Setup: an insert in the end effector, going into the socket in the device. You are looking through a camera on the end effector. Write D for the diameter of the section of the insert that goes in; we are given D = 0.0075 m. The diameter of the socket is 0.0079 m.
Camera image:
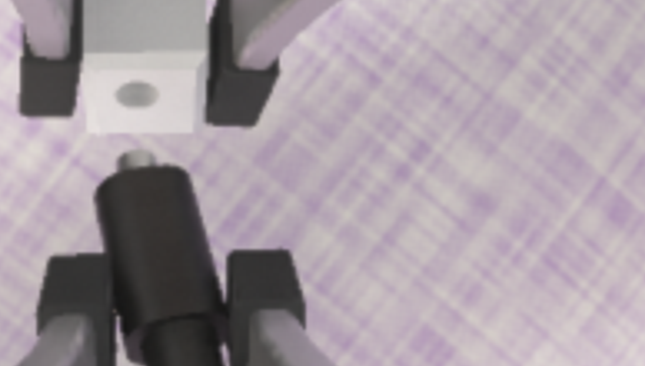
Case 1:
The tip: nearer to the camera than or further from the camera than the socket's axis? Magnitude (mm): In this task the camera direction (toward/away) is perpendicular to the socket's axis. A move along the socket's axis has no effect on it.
3.5 mm further
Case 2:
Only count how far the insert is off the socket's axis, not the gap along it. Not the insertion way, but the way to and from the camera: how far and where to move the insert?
3.5 mm closer to the camera
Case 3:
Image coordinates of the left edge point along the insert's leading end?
(113, 165)
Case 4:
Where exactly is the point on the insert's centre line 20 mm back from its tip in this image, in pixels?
(158, 256)
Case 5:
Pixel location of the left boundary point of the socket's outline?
(114, 95)
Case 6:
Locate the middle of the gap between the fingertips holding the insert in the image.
(170, 303)
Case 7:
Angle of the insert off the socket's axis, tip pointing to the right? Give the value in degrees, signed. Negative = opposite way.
-10
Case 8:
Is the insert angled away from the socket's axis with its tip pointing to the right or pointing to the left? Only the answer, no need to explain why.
Left
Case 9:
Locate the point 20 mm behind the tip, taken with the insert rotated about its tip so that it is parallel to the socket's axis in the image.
(136, 263)
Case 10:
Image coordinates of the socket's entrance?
(137, 95)
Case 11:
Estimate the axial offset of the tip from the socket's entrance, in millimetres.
11.9
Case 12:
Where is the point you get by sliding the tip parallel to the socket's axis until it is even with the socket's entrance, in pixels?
(134, 107)
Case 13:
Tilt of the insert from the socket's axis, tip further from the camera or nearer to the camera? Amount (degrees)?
5° further
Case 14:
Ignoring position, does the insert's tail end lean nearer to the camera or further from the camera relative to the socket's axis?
Nearer
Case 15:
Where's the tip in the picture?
(135, 162)
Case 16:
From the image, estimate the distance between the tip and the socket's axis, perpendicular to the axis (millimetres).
3.5
